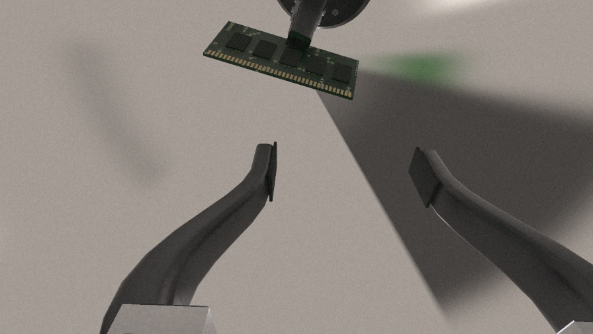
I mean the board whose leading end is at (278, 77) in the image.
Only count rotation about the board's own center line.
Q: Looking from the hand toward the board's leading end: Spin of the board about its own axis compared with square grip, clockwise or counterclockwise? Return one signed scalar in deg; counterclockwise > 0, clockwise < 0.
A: -9

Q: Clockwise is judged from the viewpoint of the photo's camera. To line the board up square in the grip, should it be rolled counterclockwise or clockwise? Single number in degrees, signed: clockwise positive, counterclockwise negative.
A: 9

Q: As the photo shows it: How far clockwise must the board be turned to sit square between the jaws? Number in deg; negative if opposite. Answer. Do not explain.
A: 9
